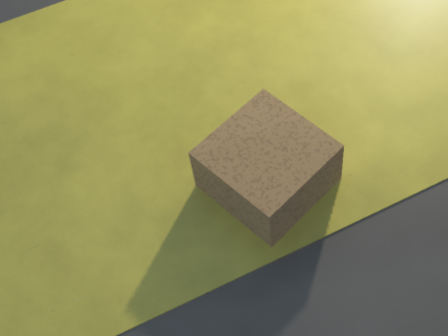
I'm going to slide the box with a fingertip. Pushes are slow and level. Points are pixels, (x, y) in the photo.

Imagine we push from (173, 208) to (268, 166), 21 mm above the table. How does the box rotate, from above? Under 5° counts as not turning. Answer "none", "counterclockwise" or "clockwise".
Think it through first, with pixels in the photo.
In the photo, it goes mostly right.
The center of mass is at (267, 166).
The push's line passes through the center of mass.
Pushing right, through the center of mass, slides it with almost no turn.
Answer: none
